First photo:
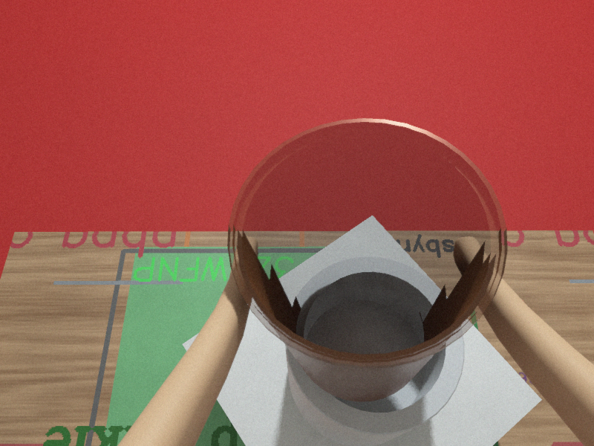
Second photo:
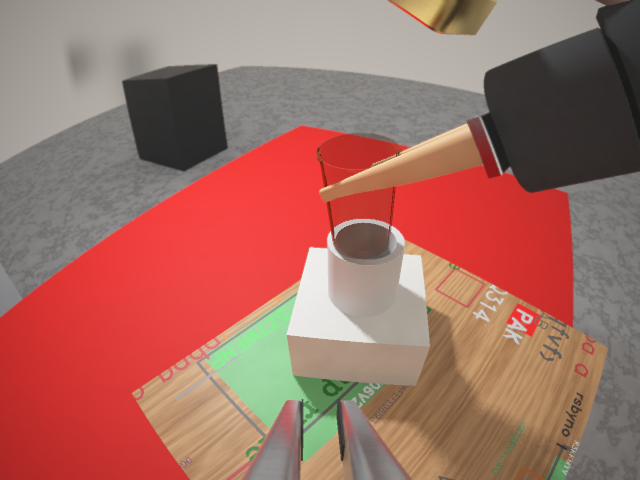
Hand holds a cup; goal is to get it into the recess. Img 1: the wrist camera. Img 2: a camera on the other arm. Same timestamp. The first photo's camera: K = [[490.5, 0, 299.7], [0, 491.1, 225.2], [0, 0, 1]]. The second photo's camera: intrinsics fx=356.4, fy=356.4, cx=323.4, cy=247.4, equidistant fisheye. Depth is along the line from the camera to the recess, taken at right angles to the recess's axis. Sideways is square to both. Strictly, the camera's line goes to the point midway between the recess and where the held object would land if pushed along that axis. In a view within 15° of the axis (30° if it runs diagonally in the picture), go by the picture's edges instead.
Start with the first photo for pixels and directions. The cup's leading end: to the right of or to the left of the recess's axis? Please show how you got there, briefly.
Tip at [359, 332], recess at [374, 337]
Gap along the axis ≈ 3.2 mm
Pushed straight in, it lands at [358, 334]
Its miss has a component of 16.0 px left
Scale that way ≈ 3.06 px/mm
Offset = 16.0 / 3.06 = 5.2 mm
Answer: Left

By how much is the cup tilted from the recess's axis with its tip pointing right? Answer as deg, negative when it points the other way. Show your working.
Tip at [359, 332]
50 mm back along its center line: [361, 274]
If it were straight, that would be at [381, 274]
The difference has a component of 18.5 px left
At about 4.25 px/mm, that's 18.5 / 4.25 = 4.4 mm
Its tail end leans asin(4.4 / 50) = 5° that way, so its tip points right
Answer: +5
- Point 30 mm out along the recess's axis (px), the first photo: [388, 308]
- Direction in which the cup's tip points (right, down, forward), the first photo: [0.09, 0.47, 0.88]
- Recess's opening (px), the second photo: [366, 239]
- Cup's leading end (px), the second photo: [361, 239]
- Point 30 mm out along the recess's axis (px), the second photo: [368, 206]
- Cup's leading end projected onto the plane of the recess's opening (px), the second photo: [361, 242]
